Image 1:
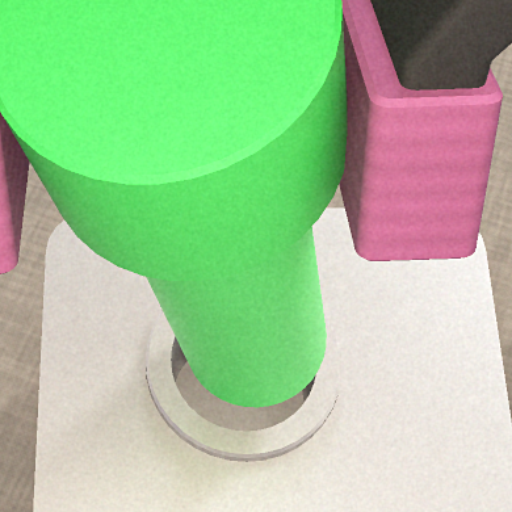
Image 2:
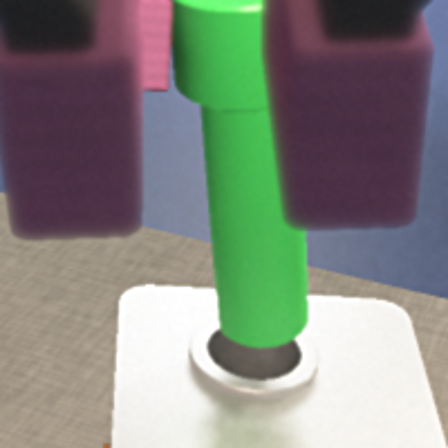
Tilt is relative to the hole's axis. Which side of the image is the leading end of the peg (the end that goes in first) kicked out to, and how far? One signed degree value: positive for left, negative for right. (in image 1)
-8.4°

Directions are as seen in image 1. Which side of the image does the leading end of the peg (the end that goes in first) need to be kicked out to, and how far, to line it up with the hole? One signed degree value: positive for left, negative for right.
8.4°

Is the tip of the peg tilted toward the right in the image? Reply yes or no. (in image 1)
yes

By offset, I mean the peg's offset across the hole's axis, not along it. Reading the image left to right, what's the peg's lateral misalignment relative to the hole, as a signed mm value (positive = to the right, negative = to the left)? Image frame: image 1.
+1.2 mm

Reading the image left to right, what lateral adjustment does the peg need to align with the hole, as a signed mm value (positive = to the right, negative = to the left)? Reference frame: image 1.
-1.2 mm

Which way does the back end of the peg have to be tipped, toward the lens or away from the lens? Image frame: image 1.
Away from the lens
